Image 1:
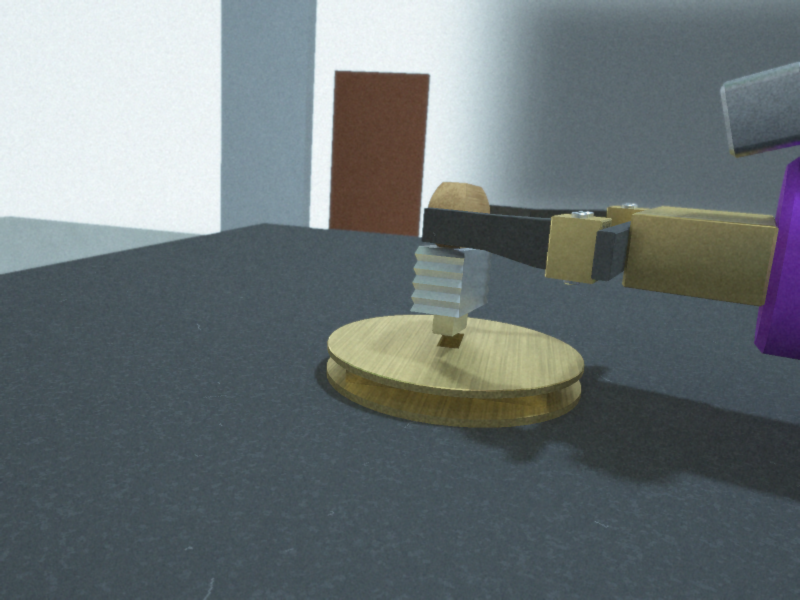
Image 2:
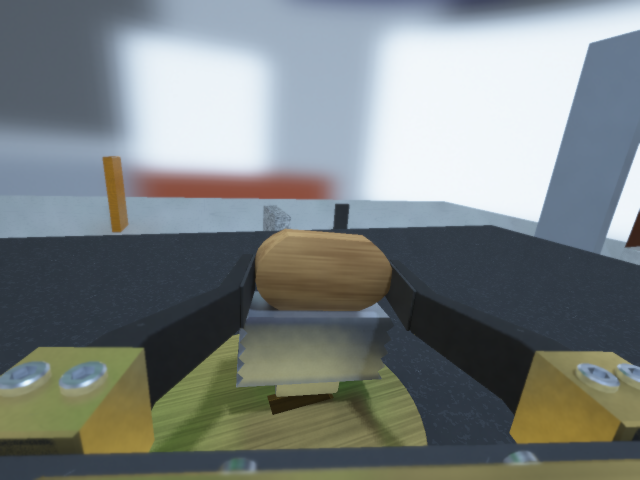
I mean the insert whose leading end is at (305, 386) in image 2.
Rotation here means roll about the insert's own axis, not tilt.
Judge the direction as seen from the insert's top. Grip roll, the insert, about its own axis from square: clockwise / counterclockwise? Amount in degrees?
9 degrees counterclockwise
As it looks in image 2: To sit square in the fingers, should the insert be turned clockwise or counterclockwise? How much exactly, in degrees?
9 degrees clockwise
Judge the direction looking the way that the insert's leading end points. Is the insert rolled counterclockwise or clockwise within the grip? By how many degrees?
9 degrees counterclockwise
